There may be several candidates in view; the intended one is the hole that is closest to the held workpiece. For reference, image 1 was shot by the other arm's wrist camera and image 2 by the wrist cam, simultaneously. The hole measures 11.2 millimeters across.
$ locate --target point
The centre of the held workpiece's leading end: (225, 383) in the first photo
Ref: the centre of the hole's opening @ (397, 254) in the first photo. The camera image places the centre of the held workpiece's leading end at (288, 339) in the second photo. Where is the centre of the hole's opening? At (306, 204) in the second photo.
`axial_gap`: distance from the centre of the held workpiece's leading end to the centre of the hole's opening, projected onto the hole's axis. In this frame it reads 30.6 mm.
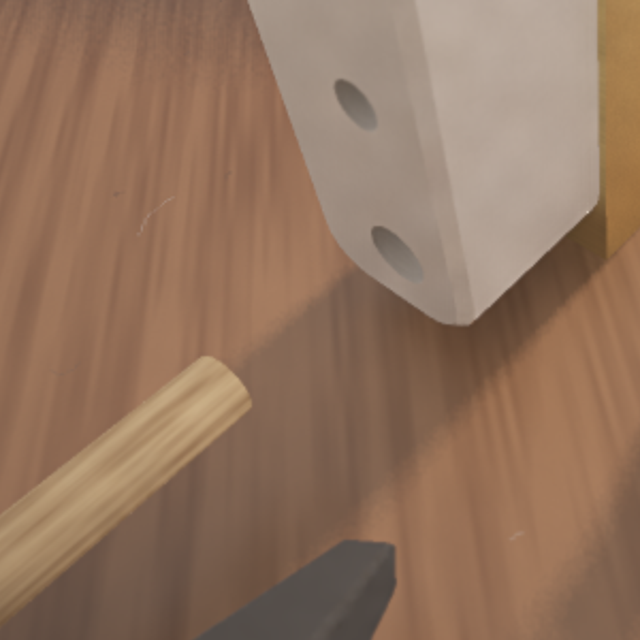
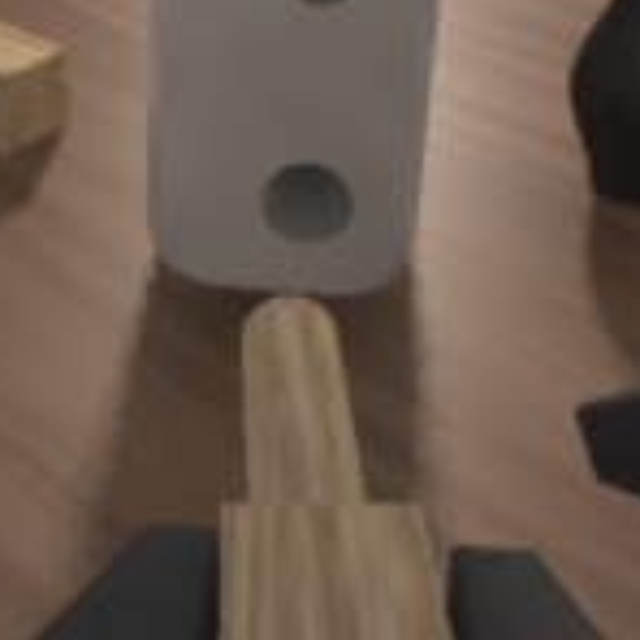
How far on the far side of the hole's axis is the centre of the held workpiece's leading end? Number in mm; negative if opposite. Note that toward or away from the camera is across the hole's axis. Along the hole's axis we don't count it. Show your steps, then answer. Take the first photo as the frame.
The first photo: tip at (225, 383), hole at (397, 254)
The second photo: tip at (288, 339), hole at (306, 204)
Let g be the gap along the axis, d the offset away from the first photo's camera, and s the offset downward in the first photo
s ≈ -1.6 mm
In the first photo it looks 28.0 mm out along the axis: 0.93 g + 0.36 d = 28.0
In the second photo it looks -0.4 mm across the axis (right is positive): -0.58 d + 0.81 s = -0.4
Solving: g = 30.7 mm, d = -1.5 mm
Answer: -1.5
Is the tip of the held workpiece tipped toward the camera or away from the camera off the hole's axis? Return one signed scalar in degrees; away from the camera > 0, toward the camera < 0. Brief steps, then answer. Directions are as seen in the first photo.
If it were straight, the held workpiece would be seen about 82° from end-on
It's seen about 71° from end-on
Its back end leans 82 - 71 = 11° toward the camera, so its tip points away from the camera
Answer: 11
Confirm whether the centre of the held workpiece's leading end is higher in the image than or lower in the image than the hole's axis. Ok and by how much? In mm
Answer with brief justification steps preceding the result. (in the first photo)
Tip at (225, 383), hole at (397, 254)
Gap along the axis ≈ 30.6 mm
Pushed straight in, it lands at (393, 244)
Its miss has a component of 10.3 px up in the image
Scale that way ≈ 6.64 px/mm
Offset = 10.3 / 6.64 = 1.6 mm
Answer: higher, 1.6 mm
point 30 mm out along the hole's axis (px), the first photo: (235, 390)
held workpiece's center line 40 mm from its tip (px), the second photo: (318, 602)
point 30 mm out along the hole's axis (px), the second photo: (291, 353)
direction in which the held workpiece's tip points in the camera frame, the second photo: [-0.03, -0.25, 0.97]
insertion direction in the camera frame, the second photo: [0.09, -0.38, 0.92]
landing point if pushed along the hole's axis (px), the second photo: (305, 188)
